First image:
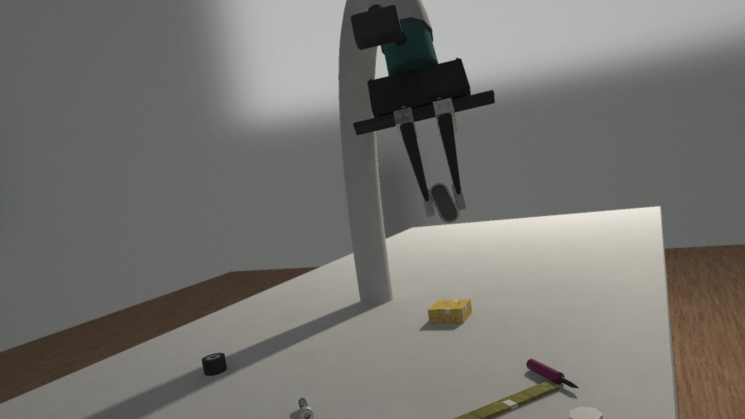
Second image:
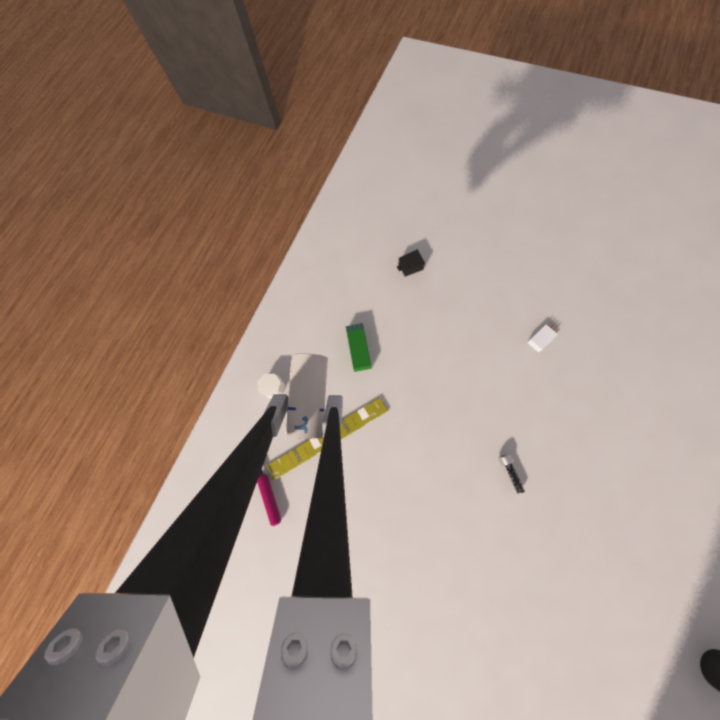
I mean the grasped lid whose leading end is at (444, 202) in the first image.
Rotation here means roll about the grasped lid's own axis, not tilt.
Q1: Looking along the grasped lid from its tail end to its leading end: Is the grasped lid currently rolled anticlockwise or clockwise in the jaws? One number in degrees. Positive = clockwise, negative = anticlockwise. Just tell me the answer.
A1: 14
